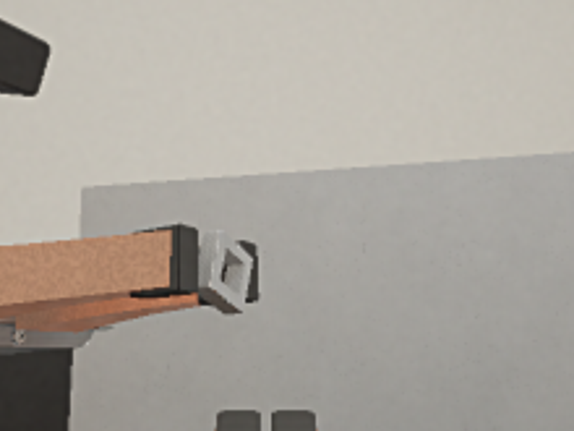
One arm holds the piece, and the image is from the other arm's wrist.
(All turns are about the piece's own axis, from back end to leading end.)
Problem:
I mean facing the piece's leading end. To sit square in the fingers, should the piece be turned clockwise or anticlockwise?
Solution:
Anticlockwise

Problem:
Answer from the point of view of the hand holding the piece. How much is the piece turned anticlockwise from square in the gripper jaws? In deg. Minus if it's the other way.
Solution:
21
